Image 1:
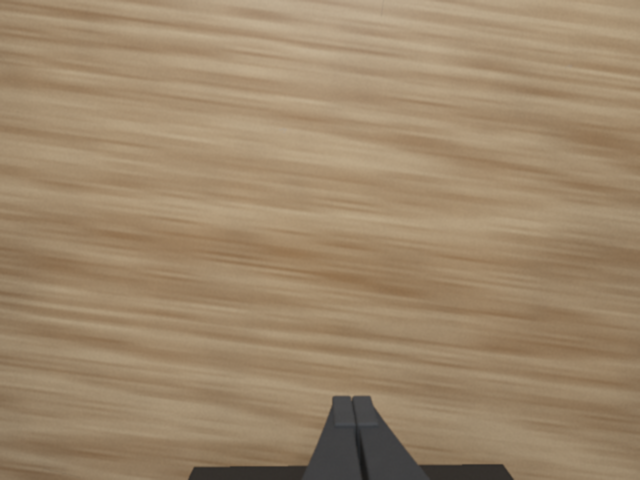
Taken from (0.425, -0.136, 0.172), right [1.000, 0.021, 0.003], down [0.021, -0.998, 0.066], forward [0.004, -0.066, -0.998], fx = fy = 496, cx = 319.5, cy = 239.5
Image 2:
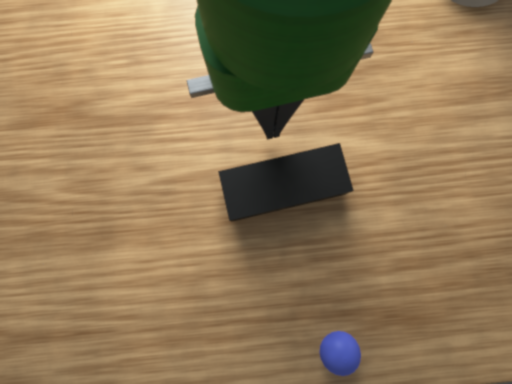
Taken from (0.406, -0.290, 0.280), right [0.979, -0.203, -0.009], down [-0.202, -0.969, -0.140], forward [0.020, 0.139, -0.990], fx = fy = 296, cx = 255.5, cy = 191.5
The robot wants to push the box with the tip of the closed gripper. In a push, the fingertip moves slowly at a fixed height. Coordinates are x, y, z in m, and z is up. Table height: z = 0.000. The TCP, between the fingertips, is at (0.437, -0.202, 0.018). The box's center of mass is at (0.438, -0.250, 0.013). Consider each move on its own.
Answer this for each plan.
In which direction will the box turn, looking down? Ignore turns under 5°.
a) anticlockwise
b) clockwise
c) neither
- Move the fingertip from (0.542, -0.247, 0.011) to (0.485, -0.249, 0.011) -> c
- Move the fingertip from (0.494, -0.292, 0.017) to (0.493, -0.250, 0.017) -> a
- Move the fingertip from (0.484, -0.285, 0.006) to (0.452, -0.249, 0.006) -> a
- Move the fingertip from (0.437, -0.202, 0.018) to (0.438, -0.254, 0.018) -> c
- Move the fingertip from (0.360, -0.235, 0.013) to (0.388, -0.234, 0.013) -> c
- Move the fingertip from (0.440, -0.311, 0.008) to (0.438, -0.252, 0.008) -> c
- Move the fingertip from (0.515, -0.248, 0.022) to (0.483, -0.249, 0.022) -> c
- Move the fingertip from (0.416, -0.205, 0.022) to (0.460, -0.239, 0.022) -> b
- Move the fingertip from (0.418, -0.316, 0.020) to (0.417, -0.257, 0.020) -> b
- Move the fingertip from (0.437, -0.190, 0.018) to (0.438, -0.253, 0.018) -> c
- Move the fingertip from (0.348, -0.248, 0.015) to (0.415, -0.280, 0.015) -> a
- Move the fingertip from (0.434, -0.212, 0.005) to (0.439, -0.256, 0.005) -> c
